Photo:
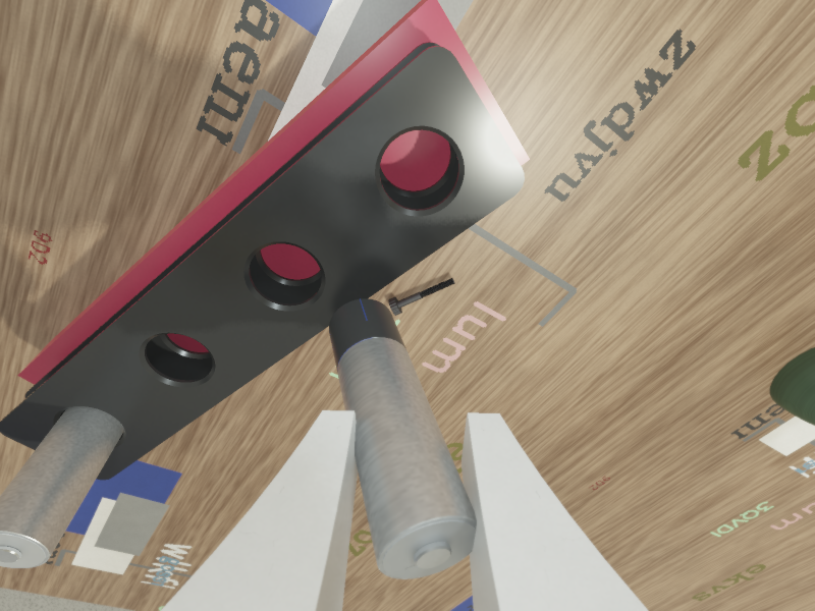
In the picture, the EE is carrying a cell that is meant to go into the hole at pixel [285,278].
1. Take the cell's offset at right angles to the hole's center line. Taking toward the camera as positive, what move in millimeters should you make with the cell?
9.1 mm
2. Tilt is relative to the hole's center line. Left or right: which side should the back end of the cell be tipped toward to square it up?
Left
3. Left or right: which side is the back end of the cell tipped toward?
Right
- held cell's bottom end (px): (361, 325)
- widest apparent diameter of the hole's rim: 74 px
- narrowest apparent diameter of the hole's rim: 60 px
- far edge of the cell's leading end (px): (355, 350)
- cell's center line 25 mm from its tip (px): (380, 386)
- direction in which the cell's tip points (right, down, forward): [-0.26, -0.56, 0.79]
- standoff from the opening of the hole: 3.5 mm
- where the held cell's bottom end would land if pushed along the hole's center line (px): (361, 318)
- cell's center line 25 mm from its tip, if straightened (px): (359, 387)
